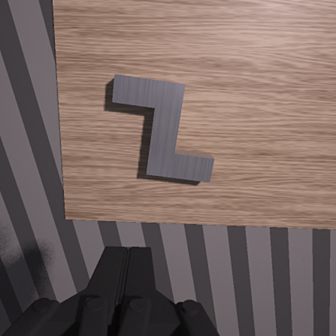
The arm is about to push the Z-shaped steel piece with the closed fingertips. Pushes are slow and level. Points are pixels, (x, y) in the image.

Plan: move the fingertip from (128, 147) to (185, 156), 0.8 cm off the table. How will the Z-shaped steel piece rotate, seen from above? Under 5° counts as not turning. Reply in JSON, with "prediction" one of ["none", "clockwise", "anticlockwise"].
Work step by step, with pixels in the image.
In the image, it goes mostly right.
The center of mass is at (164, 129).
The push's line passes below the center of mass.
Pushing right, below the center of mass, turns it counterclockwise.
Answer: {"prediction": "anticlockwise"}
